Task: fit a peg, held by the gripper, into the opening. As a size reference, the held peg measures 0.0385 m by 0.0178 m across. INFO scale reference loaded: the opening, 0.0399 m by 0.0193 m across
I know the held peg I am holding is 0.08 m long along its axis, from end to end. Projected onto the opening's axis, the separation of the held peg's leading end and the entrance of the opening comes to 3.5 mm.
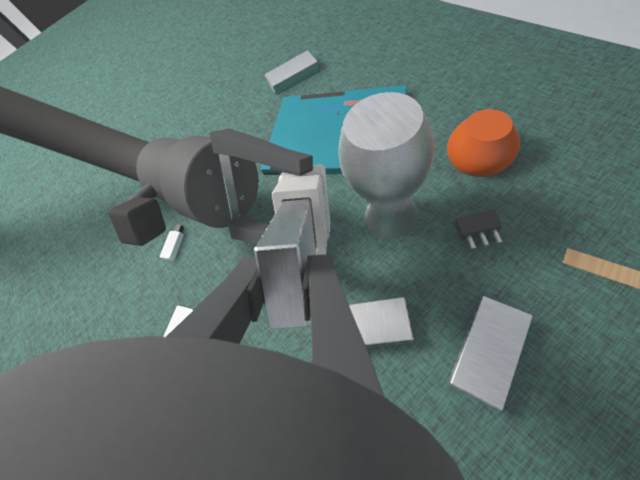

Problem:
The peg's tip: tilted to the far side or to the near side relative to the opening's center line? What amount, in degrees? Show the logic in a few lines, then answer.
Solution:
If it were straight, the peg would be seen about 26° from end-on
It's seen about 19° from end-on
Its back end leans 26 - 19 = 7° to the near side, so its tip points to the far side
Final answer: 7° to the far side
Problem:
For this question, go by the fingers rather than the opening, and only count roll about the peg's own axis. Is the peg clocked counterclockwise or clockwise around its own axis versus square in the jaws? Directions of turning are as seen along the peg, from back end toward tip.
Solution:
counterclockwise
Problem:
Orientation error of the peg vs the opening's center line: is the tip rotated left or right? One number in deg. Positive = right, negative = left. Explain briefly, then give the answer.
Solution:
Tip at (299, 228)
50 mm back along its center line: (290, 260)
If it were straight, that would be at (288, 269)
The difference has a component of 0.0 px right
At about 1.99 px/mm, that's 0.0 / 1.99 = 0.0 mm
Its back end leans asin(0.0 / 50) = 0° that way
Final answer: 0
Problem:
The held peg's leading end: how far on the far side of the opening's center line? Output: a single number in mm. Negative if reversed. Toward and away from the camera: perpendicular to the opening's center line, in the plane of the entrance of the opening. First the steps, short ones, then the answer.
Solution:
Tip at (299, 228), opening at (300, 226)
Gap along the axis ≈ 3.5 mm
Pushed straight in, it lands at (300, 226)
Its miss has a component of 0.2 px to the near side
Scale that way ≈ 1.37 px/mm
Offset = 0.2 / 1.37 = 0.1 mm
Final answer: -0.1
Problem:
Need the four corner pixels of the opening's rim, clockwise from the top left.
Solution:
(281, 199), (310, 196), (317, 252), (290, 253)
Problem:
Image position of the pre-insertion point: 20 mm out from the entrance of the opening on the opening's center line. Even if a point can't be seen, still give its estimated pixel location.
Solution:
(296, 240)
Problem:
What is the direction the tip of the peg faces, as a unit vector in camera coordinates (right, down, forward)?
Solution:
[0.02, -0.35, 0.94]
